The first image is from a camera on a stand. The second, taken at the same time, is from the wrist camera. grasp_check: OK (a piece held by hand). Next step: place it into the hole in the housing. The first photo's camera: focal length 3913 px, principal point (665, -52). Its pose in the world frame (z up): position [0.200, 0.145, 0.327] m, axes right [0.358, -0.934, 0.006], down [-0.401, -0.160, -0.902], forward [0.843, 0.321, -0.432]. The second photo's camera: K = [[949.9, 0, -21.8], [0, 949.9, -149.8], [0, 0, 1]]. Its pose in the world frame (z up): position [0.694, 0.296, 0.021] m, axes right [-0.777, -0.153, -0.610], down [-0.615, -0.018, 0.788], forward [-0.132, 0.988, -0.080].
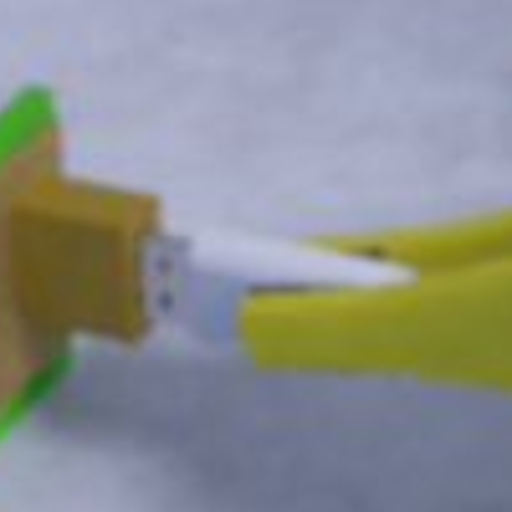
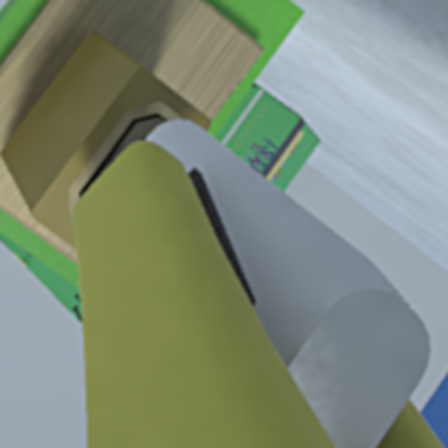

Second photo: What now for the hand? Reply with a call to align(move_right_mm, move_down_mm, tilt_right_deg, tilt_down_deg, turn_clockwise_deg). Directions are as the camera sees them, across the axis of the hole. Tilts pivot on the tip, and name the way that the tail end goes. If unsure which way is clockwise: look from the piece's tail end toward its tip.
align(-0.2, -0.1, 0, 0, 0)
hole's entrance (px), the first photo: (146, 270)
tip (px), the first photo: (146, 271)
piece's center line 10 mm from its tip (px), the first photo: (206, 284)
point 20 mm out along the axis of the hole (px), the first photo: (267, 295)
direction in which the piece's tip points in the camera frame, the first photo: [-0.93, -0.17, 0.32]
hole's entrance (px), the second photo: (122, 167)
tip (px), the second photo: (125, 169)
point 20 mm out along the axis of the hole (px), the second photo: (189, 244)
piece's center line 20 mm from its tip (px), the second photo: (193, 245)
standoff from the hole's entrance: 0.2 mm
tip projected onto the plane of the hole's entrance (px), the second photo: (124, 168)
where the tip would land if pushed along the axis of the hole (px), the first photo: (145, 271)
